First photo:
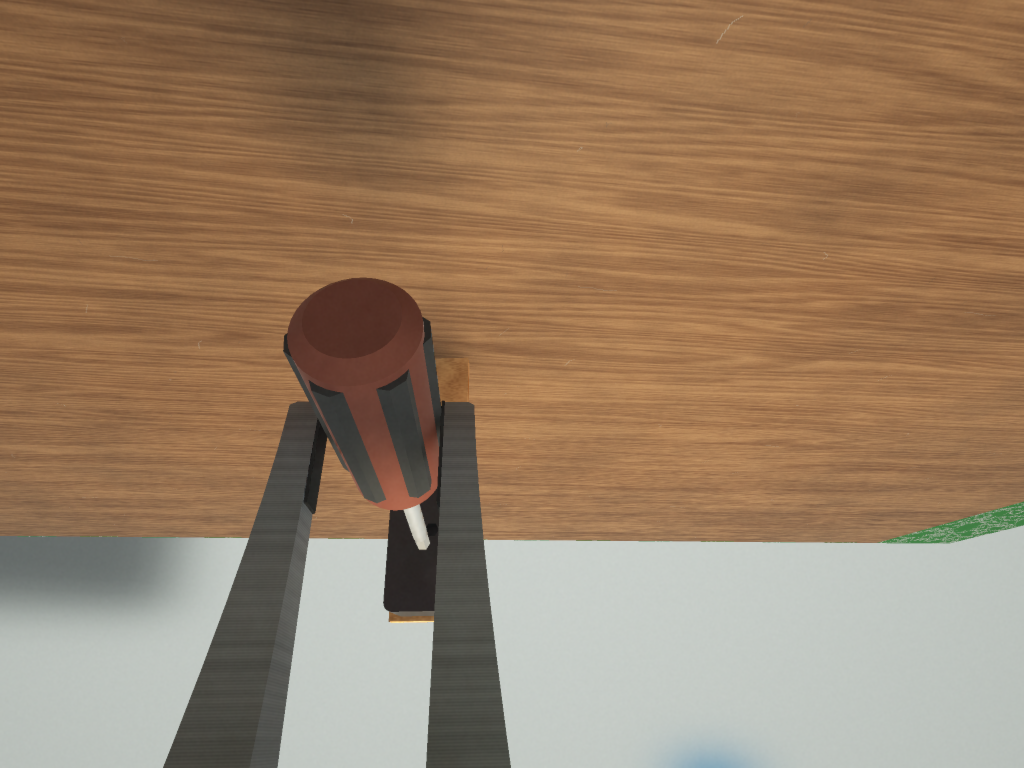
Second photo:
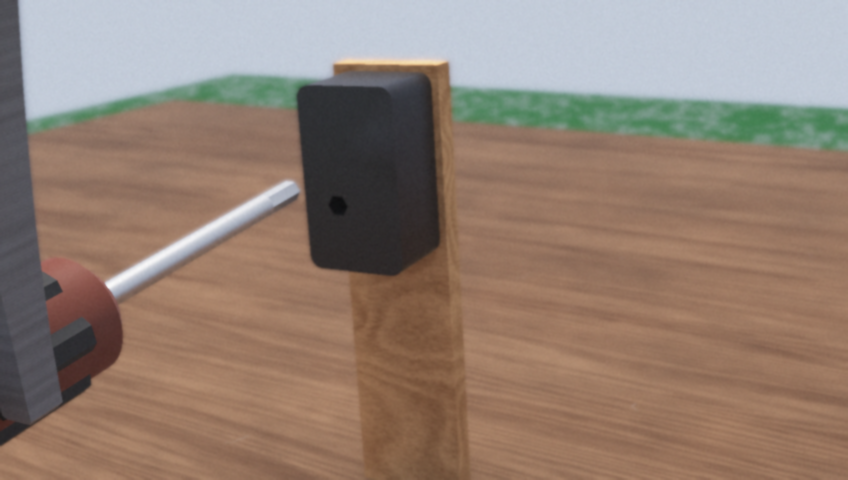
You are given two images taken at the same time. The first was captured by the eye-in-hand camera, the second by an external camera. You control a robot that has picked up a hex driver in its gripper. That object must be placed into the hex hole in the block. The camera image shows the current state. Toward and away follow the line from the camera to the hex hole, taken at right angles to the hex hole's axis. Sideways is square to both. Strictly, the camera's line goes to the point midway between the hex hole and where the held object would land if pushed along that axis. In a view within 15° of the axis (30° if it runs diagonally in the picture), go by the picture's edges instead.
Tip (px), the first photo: (423, 543)
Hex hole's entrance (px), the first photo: (431, 529)
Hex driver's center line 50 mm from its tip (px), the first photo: (406, 489)
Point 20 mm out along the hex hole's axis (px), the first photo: (423, 517)
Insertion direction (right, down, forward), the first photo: [0.01, 0.44, 0.90]
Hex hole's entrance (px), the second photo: (338, 205)
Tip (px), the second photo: (292, 189)
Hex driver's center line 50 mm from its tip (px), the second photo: (133, 281)
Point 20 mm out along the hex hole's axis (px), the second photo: (290, 229)
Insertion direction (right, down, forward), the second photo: [0.45, -0.28, 0.85]
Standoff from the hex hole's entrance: 18.1 mm
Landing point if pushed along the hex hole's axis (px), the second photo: (335, 170)
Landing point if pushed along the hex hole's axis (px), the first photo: (430, 553)
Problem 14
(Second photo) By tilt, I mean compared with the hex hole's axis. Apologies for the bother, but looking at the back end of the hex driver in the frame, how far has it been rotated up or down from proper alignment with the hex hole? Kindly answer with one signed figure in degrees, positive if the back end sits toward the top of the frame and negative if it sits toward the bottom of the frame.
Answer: -3.4°
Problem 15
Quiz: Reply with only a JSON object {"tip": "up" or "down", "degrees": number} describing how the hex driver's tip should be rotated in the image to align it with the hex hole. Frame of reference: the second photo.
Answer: {"tip": "down", "degrees": 3.4}
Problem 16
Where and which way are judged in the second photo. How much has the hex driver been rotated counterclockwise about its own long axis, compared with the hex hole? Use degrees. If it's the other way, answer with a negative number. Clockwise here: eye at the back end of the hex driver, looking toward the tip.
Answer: 0.0
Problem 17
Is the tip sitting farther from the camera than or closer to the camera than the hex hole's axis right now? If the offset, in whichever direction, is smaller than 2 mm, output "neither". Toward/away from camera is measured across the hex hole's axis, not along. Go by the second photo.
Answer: Closer
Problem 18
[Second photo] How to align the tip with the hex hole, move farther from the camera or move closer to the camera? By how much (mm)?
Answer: Farther, 3.6 mm
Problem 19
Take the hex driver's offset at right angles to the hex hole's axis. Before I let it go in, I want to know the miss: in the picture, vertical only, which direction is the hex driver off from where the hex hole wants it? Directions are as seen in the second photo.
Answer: Up
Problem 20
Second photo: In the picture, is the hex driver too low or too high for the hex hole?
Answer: It's too high in the picture.
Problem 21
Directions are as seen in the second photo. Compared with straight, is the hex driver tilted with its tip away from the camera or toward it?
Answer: It's tilted with its tip toward the camera.
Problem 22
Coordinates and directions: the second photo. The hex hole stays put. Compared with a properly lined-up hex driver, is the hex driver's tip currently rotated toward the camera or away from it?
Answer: The tip is rotated 5.1° toward the camera.
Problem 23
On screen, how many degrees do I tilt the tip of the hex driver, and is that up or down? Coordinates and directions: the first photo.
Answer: 5.4°, up
